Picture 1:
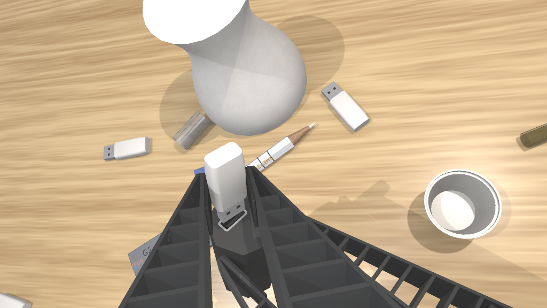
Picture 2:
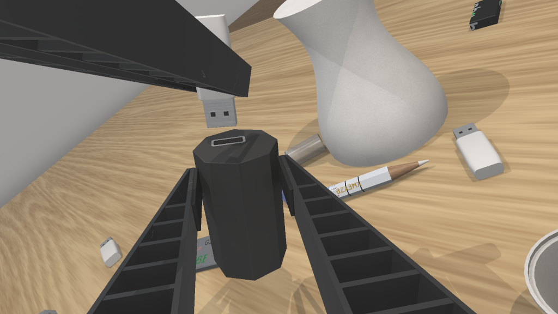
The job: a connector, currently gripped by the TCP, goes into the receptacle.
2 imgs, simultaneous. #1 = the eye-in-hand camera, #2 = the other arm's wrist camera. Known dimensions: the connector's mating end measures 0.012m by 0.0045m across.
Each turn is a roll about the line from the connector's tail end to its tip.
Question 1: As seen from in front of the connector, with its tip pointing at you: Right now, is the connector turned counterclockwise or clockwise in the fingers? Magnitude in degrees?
clockwise, 27.2°
